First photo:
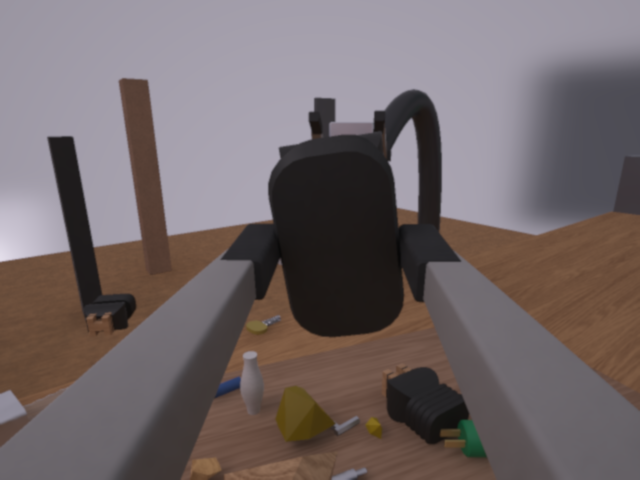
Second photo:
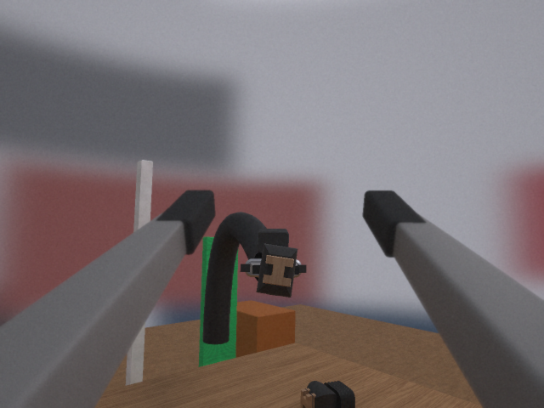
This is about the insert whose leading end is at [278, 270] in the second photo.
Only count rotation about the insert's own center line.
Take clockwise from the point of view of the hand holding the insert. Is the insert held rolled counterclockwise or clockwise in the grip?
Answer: Counterclockwise

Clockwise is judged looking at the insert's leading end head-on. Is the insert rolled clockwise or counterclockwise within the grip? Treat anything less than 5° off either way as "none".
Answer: Clockwise

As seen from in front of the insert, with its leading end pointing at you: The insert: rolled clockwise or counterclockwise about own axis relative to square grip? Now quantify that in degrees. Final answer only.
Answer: Clockwise, 8°
